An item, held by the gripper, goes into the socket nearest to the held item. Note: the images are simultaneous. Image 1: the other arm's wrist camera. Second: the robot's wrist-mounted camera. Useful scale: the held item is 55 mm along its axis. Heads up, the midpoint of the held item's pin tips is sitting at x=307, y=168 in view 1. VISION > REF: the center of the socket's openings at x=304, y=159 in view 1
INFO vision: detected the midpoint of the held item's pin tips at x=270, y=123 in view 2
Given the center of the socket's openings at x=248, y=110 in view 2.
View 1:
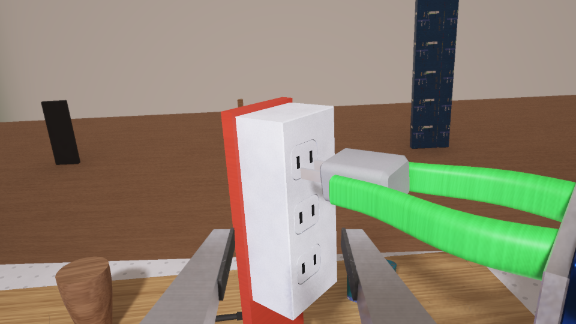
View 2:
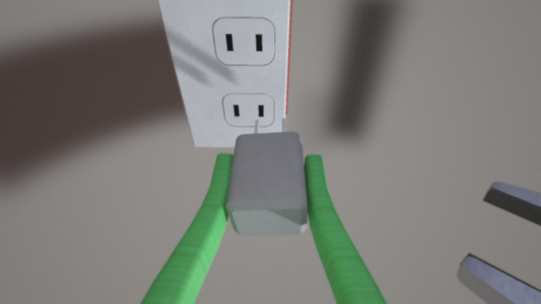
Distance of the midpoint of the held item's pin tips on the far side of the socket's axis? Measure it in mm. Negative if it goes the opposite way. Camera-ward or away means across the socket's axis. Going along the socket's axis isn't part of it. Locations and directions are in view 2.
-1.6
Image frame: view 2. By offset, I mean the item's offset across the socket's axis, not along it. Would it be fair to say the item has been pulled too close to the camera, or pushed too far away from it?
pulled
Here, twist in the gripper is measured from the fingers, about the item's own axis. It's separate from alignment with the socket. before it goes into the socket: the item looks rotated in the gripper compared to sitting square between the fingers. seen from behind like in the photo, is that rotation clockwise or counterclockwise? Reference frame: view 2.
counterclockwise
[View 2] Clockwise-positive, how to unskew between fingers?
+5°
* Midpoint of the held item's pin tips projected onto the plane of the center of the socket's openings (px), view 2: x=271, y=110
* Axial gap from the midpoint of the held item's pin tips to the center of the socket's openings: 10.8 mm
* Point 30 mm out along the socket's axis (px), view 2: x=243, y=151
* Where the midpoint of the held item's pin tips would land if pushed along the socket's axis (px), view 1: x=292, y=165
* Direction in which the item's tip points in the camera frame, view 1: [-0.77, -0.13, 0.62]
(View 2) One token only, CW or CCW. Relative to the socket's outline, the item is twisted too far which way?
CCW
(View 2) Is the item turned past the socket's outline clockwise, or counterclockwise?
counterclockwise
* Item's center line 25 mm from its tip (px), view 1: x=346, y=175
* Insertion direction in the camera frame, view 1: [-0.77, -0.15, 0.61]
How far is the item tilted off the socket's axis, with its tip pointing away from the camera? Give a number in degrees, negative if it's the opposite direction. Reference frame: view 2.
-1
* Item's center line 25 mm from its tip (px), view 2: x=269, y=161
